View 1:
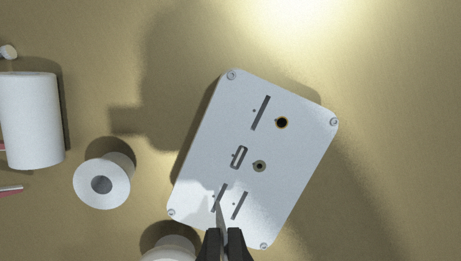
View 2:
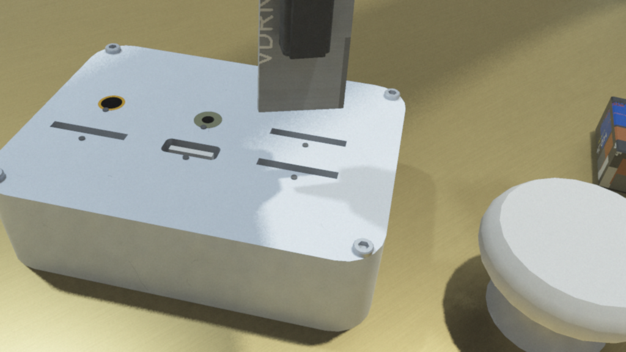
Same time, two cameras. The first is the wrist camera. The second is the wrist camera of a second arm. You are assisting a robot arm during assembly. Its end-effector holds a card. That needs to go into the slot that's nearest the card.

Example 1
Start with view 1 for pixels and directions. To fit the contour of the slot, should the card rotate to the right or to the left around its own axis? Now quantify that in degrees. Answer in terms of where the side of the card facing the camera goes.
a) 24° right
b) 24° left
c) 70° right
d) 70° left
a
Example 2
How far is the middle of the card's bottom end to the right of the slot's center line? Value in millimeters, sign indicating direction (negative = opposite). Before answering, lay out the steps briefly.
Leading end at [217, 216], slot at [219, 198]
Gap along the axis ≈ 22.6 mm
Pushed straight in, it lands at [217, 198]
Its miss has a component of 1.2 px to the left
Scale that way ≈ 1.4 px/mm
Offset = 1.2 / 1.4 = 0.9 mm
Answer: -0.9
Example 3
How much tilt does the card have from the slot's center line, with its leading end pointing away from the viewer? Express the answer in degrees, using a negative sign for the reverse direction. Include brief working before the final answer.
If it were straight, the card would be seen about 34° from end-on
It's seen about 37° from end-on
Its tail end leans 37 - 34 = 3° away from the viewer, so its leading end points toward the viewer
Answer: -3
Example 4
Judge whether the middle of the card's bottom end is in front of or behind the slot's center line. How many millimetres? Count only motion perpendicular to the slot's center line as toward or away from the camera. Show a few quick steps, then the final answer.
View 1: leading end at [217, 216], slot at [219, 198]
View 2: leading end at [300, 109], slot at [297, 168]
Let g be the gap along the axis, d the offset away from view 1's camera, and s the offset to the right in view 1
s ≈ -0.9 mm
In view 1 it looks 11.3 mm out along the axis: 0.5 g + 0.86 d = 11.3
In view 2 it looks 16.4 mm out along the axis: 0.75 g + 0.13 d + 0.64 s = 16.4
Solving: g = 22.6 mm, d = 0.0 mm
Answer: 0.0 mm
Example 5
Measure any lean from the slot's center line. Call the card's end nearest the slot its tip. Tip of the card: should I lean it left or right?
Right.
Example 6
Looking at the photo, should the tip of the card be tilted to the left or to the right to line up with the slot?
To the right.
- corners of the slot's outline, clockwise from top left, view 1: [224, 182], [228, 184], [214, 213], [210, 211]
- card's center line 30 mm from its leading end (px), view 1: [225, 251]
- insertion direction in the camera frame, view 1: [-0.03, -0.28, 0.96]
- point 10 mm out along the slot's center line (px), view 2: [298, 142]
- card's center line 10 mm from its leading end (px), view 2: [302, 75]
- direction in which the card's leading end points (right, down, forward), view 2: [-0.06, 0.84, 0.54]
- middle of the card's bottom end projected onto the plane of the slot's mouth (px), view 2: [297, 170]
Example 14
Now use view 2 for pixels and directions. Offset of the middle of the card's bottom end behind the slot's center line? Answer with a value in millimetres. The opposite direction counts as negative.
-0.9
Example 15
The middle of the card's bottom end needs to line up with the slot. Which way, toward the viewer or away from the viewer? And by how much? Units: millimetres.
away, 0.9 mm
